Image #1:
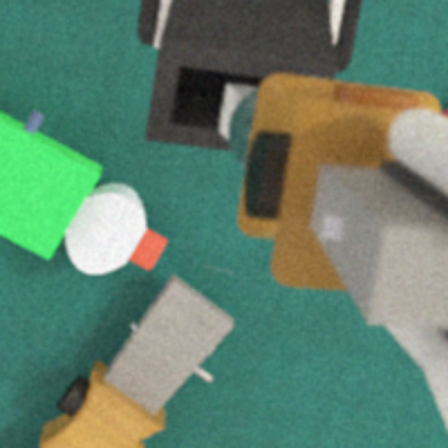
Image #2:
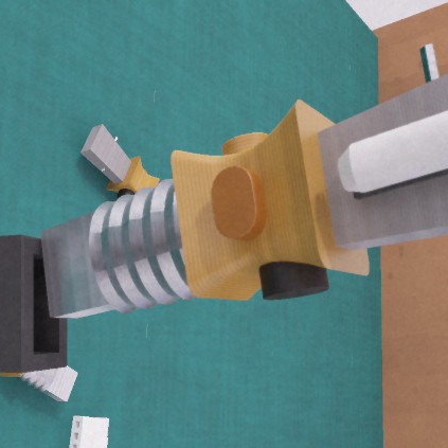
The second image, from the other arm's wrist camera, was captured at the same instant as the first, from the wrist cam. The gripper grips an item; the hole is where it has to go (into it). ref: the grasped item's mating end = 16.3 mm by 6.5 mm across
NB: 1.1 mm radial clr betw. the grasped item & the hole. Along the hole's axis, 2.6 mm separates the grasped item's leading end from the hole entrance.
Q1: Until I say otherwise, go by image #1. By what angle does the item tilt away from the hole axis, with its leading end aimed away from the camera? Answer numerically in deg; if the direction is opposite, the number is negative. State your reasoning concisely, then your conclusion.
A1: Leading end at (279, 113)
50 mm back along its center line: (377, 193)
If it were straight, that would be at (280, 291)
The difference has a component of 89.6 px nearer to the camera
At about 8.79 px/mm, that's 89.6 / 8.79 = 10.2 mm
Its rear end leans asin(10.2 / 50) = 12° that way, so its leading end points further from the camera
Final answer: 12

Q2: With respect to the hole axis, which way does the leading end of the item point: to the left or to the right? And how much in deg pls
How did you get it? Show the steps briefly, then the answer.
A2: Leading end at (279, 113)
50 mm back along its center line: (377, 193)
If it were straight, that would be at (280, 291)
The difference has a component of 93.4 px to the right
At about 9.71 px/mm, that's 93.4 / 9.71 = 9.6 mm
Its rear end leans asin(9.6 / 50) = 11° that way, so its leading end points to the left
Final answer: left, 11°

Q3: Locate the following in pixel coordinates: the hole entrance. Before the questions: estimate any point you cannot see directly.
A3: (241, 103)

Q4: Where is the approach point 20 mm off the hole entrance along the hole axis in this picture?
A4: (237, 161)

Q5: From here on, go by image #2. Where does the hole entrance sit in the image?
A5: (46, 304)

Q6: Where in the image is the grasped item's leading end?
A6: (57, 275)

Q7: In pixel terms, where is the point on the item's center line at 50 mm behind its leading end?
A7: (307, 200)

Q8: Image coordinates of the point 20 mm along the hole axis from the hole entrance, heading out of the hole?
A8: (142, 303)

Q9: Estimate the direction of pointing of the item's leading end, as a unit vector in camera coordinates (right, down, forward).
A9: [-0.78, 0.16, 0.61]

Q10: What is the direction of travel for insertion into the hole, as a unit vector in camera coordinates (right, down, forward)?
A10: [-0.91, 0.00, 0.42]

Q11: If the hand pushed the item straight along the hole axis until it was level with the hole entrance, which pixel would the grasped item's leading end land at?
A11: (45, 276)

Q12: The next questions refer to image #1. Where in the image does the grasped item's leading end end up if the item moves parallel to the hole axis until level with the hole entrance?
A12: (279, 106)

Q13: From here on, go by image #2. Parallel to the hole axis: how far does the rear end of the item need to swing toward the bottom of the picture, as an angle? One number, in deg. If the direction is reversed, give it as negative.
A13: 10
